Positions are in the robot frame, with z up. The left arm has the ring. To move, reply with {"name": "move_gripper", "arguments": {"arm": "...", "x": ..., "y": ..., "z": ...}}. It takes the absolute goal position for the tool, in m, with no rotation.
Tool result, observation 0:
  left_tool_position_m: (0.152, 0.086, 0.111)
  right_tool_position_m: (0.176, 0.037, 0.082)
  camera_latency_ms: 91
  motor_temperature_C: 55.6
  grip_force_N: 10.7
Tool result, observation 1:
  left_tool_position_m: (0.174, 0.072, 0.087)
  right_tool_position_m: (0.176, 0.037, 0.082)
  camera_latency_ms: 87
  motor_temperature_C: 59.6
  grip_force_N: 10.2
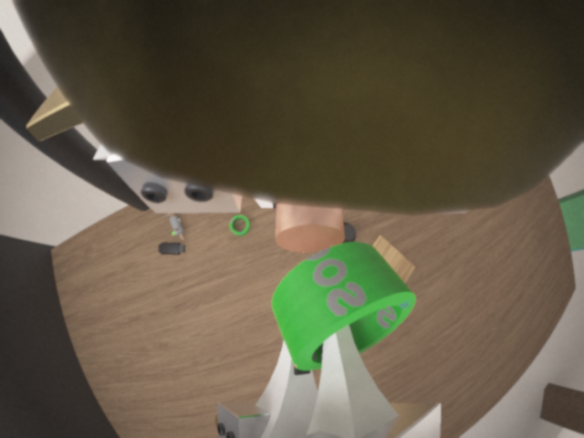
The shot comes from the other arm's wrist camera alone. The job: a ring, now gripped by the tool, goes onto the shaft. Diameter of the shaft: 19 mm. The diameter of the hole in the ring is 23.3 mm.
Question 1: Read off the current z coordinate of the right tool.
0.082
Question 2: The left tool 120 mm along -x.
{"name": "move_gripper", "arguments": {"arm": "left", "x": 0.054, "y": 0.072, "z": 0.087}}
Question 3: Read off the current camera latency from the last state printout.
87 ms
